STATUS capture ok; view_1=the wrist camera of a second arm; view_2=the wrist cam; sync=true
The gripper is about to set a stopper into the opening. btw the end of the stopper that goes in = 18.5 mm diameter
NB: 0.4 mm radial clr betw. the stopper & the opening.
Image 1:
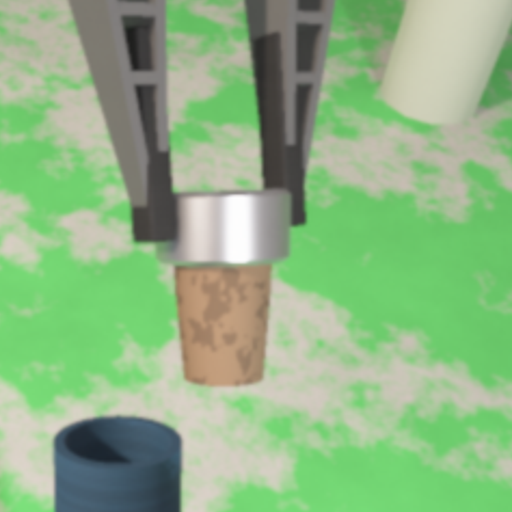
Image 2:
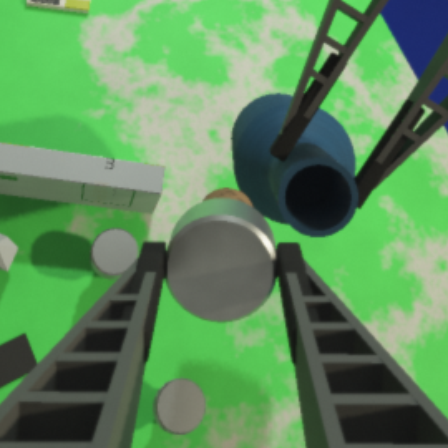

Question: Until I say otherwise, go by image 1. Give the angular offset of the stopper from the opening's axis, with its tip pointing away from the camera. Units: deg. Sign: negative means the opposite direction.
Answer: -7
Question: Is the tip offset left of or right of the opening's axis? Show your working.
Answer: Tip at x=223, y=377, opening at x=117, y=440
Gap along the axis ≈ 5.7 mm
Pushed straight in, it lands at x=222, y=404
Its miss has a component of 103.6 px right
Scale that way ≈ 5.3 px/mm
Offset = 103.6 / 5.3 = 19.5 mm
=> Right
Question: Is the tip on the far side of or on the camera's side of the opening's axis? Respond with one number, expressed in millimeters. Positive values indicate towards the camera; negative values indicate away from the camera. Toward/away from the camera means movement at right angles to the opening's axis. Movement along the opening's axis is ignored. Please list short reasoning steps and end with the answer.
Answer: Image 1: tip at x=223, y=377, opening at x=117, y=440
Image 2: tip at x=226, y=214, opening at x=318, y=197
Let g be the gap along the axis, d the offset away from image 1's camera, and s the offset to the right in image 1
s ≈ 19.5 mm
In image 1 it looks 12.1 mm out along the axis: 0.91 g + 0.41 d - 0.03 s = 12.1
In image 2 it looks -23.8 mm across the axis (right is positive): -0.95 d - 0.33 s = -23.8
Solving: g = 5.7 mm, d = 18.3 mm
=> -18.3
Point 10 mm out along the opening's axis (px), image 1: x=117, y=387
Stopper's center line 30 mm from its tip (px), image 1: x=222, y=224
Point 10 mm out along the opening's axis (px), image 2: x=323, y=205
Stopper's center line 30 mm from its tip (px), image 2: x=221, y=259
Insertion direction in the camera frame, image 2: [-0.01, -0.03, 1.00]
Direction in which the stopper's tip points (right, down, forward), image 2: [0.03, -0.15, 0.99]
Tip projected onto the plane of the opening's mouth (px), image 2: x=226, y=209
